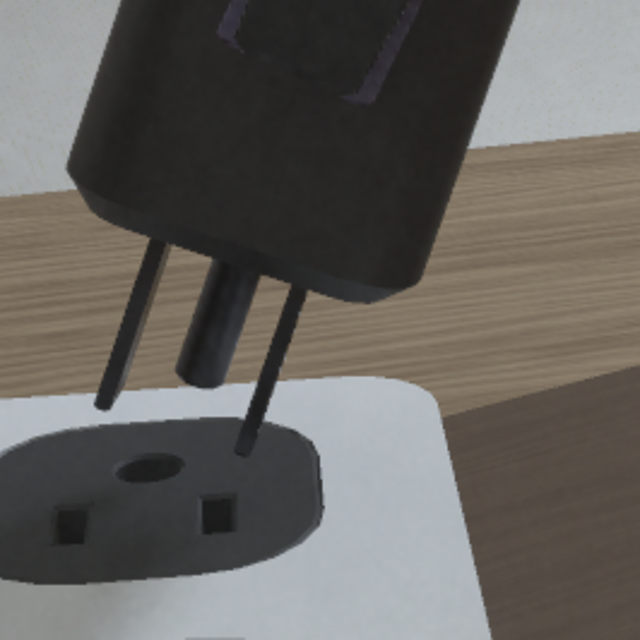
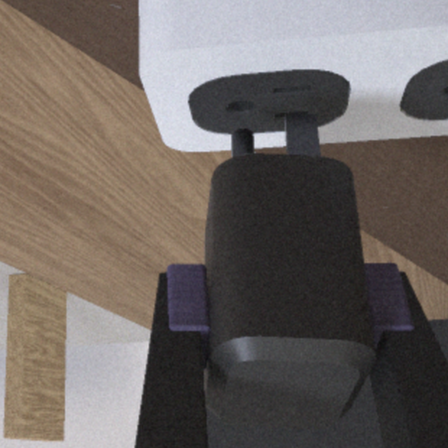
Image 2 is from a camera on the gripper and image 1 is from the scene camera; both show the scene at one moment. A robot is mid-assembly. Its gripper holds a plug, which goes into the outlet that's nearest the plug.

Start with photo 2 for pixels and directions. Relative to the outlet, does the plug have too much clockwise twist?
Yes.
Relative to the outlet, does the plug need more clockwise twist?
No.
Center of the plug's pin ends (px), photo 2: (270,135)
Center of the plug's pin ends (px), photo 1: (186,402)
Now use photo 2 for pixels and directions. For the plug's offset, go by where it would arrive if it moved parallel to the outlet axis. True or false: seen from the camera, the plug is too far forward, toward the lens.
True
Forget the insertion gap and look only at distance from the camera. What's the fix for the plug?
Move it away from the camera.
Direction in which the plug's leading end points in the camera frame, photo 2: [0.06, -0.83, 0.55]
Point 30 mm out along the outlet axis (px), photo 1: (132,177)
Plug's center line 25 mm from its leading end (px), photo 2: (276,231)
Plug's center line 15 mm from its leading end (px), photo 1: (239,250)
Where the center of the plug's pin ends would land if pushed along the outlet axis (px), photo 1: (190,491)
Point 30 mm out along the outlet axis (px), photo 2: (274,237)
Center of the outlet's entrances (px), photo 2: (268,105)
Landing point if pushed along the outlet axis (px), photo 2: (268,97)
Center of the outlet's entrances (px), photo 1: (146,494)
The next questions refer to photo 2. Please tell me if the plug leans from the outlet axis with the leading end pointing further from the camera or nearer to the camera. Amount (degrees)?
20° further
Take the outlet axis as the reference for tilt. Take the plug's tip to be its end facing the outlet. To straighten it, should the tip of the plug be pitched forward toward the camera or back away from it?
The tip should be pitched forward toward the camera.
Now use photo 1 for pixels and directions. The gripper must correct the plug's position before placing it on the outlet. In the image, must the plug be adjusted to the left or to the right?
To the left
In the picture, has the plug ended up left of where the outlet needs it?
No
